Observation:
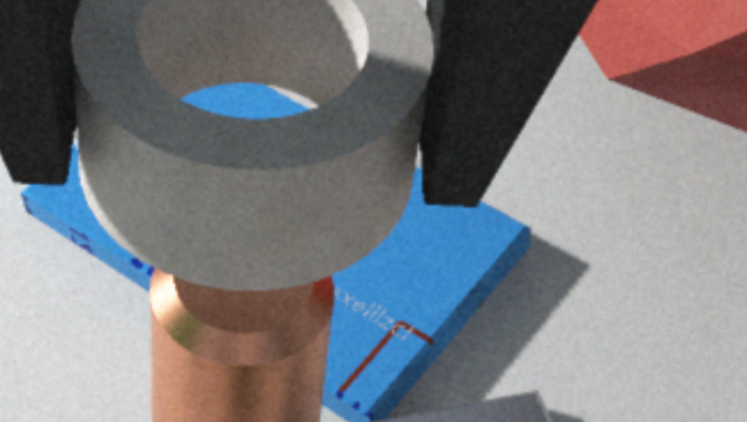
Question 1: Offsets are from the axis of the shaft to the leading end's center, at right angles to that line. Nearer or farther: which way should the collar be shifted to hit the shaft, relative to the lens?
Farther
